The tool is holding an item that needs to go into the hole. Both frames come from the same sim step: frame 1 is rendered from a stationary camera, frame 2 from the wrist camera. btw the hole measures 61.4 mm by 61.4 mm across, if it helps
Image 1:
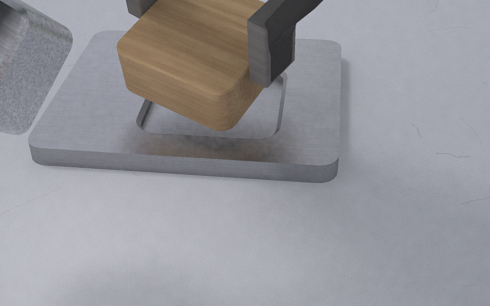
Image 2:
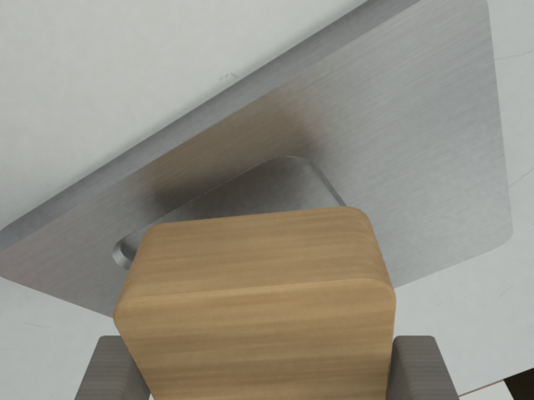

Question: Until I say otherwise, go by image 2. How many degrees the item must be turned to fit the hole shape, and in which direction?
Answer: 24.4° counterclockwise
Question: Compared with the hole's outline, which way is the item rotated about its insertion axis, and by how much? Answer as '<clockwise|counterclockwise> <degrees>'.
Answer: clockwise 24.4
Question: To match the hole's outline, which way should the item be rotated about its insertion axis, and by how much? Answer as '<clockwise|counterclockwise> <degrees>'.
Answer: counterclockwise 24.4
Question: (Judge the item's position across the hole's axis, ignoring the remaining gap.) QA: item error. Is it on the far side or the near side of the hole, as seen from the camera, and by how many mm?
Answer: Near side, 3.9 mm
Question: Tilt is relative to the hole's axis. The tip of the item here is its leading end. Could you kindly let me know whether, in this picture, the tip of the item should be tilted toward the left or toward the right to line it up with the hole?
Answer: The tip should be tilted toward the left.
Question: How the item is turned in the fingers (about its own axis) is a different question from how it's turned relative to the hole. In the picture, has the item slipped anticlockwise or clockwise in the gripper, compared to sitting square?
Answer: anticlockwise
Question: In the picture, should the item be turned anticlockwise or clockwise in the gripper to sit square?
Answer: clockwise
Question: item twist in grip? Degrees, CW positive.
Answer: -6.8°
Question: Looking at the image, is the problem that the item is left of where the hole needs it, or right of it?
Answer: It's right of it.
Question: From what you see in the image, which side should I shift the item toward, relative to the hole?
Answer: The left
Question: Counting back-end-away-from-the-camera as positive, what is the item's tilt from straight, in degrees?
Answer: -16.0 degrees
